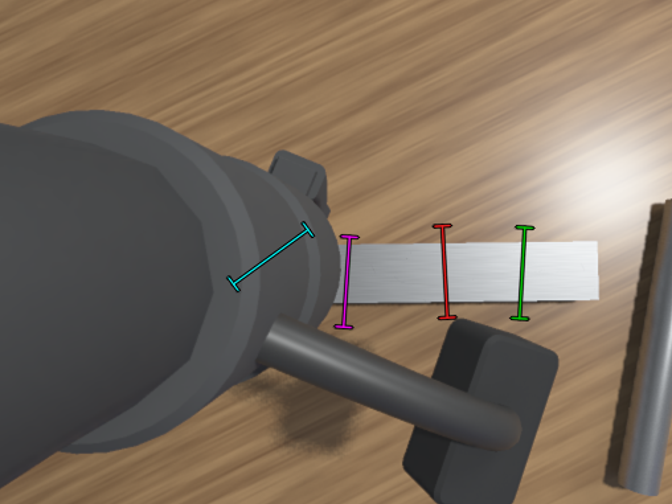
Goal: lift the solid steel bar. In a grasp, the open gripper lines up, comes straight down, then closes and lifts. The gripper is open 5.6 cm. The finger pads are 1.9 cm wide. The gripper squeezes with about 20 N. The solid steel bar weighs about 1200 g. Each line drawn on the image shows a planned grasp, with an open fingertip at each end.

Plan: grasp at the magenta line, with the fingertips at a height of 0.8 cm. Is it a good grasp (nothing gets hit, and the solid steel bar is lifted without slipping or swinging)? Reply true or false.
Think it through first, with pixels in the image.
Open fingertips: [343, 327] and [349, 236]
Way in: clear.
The fingers overlap it by 1.7 cm from their tips.
Width at the pads: 3.6 cm
Once gripped, the pads press on it about 5° from head-on.
Weight: about 1200 g
Center of mass: [445, 271], 6.1 cm horizontally from the middle of where it's gripped
That's more twist than the pads can resist.
Answer: false
